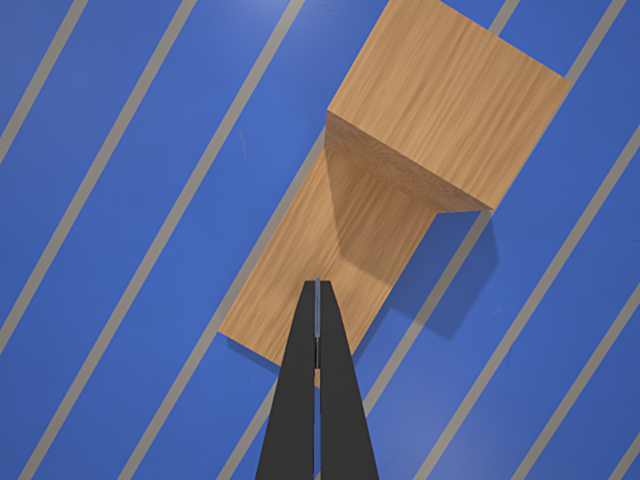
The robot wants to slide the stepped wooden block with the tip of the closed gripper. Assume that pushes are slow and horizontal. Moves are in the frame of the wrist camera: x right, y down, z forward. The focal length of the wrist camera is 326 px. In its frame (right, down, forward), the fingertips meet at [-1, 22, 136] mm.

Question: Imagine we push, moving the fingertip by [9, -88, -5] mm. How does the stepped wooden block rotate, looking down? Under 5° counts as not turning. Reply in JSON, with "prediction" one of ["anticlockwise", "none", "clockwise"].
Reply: {"prediction": "clockwise"}

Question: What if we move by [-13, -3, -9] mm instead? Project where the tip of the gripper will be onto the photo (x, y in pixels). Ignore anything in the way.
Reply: [283, 290]
